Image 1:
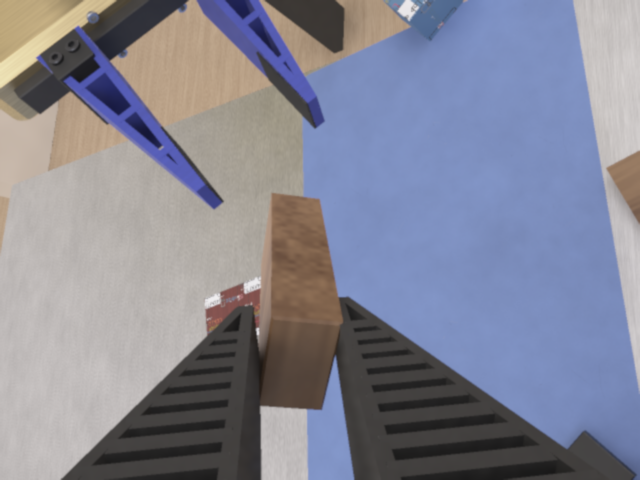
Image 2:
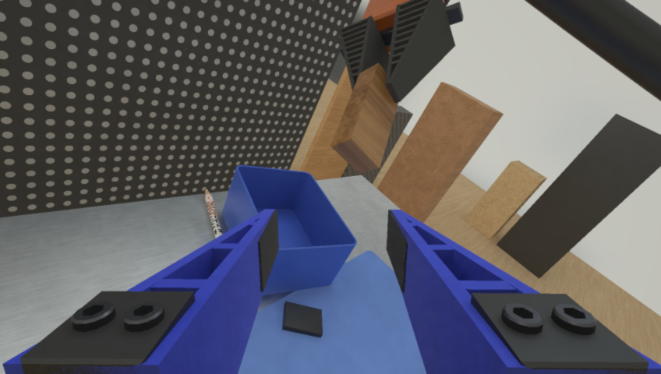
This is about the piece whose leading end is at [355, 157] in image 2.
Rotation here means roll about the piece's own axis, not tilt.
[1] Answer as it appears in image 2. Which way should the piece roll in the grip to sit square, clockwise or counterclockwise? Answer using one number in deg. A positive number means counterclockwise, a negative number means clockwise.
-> -12
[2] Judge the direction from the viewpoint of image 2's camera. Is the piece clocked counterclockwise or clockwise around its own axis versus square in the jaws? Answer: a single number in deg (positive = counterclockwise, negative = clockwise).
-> 12
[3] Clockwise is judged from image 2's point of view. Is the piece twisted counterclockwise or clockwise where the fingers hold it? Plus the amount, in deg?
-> Counterclockwise, 12 degrees
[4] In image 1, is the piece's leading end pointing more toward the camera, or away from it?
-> Away
